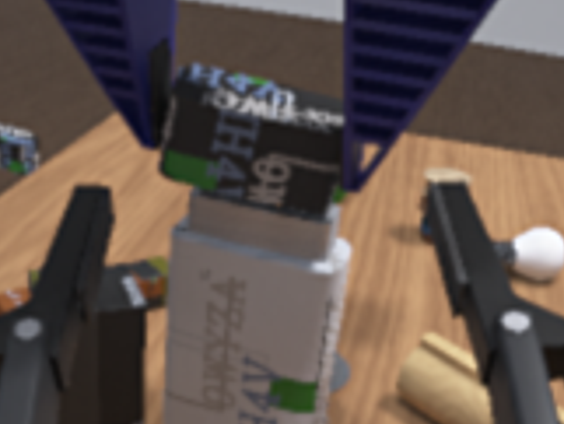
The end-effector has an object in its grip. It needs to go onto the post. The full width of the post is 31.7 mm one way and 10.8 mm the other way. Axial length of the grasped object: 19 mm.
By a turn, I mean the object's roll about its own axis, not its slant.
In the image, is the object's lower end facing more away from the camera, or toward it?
away
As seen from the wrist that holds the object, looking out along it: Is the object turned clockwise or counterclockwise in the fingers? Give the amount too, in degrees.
counterclockwise, 17 deg
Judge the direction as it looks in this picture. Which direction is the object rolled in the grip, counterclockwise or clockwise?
counterclockwise
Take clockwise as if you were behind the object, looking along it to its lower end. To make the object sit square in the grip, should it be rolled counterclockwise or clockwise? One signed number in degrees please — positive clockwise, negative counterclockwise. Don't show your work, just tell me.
+17
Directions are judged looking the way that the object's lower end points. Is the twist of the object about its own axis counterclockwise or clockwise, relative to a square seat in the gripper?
counterclockwise
